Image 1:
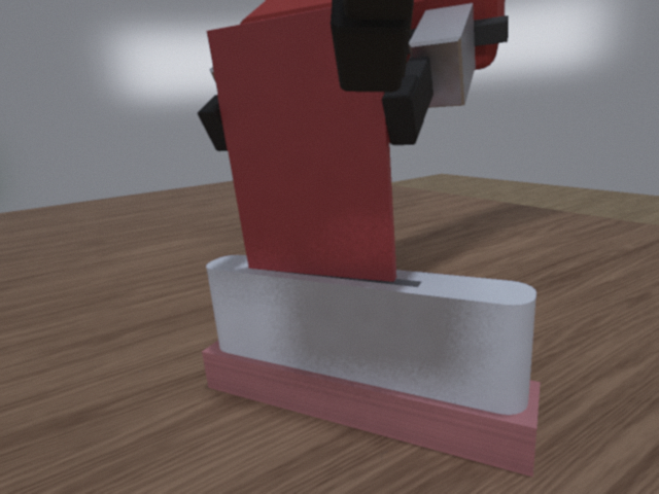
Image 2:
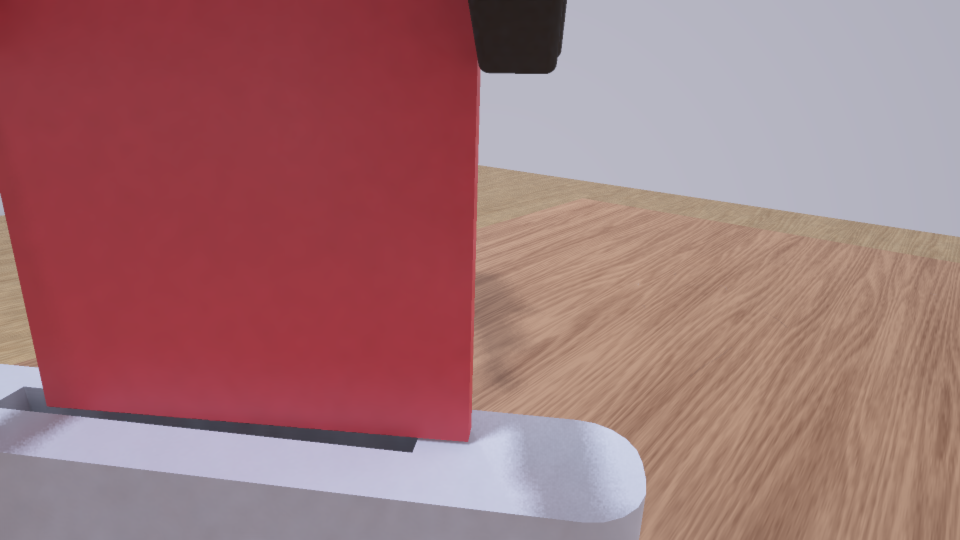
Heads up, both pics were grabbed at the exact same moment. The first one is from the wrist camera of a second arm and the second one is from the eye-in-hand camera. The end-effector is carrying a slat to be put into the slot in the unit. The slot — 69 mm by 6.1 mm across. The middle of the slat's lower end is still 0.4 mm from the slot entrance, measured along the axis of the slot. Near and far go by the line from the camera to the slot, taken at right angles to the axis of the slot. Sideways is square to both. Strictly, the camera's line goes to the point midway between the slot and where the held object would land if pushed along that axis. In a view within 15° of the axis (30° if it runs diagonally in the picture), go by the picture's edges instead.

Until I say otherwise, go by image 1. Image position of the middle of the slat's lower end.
[317, 273]
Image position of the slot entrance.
[337, 275]
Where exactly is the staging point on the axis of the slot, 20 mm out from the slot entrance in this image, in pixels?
[333, 227]
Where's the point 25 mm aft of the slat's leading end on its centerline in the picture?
[310, 215]
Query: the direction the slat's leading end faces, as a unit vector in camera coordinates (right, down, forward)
[0.09, 0.94, 0.34]
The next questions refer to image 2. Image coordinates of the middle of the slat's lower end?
[256, 417]
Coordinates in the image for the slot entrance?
[201, 416]
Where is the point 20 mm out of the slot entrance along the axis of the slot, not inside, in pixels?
[180, 298]
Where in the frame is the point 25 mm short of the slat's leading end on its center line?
[240, 262]
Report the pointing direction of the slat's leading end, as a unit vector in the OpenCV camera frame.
[-0.03, 0.96, 0.28]
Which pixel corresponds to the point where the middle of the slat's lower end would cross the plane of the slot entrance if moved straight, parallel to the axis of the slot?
[256, 419]
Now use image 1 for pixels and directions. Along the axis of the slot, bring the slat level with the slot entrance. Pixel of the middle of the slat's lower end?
[317, 273]
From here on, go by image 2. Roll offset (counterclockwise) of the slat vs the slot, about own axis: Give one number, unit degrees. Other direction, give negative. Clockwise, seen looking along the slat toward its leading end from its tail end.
2.0
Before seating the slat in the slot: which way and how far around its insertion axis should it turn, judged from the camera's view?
clockwise 2.0°
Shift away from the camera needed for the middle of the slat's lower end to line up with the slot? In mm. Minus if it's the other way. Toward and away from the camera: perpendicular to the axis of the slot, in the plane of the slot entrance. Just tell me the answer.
4
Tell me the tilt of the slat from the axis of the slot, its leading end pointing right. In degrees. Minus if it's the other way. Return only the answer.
-2.0
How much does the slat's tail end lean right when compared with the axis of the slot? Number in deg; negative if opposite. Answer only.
2.0
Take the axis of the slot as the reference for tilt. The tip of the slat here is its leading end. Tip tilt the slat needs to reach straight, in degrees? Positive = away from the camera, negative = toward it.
+2.7°
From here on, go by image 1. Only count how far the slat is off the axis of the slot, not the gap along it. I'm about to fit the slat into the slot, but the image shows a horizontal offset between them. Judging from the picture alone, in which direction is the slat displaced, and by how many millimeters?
Left, 8 mm.
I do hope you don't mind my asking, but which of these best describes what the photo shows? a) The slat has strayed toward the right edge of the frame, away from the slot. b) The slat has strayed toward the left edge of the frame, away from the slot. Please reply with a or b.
b
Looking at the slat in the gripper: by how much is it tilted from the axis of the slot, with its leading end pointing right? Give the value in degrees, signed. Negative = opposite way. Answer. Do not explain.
1.7
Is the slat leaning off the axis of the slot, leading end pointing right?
yes
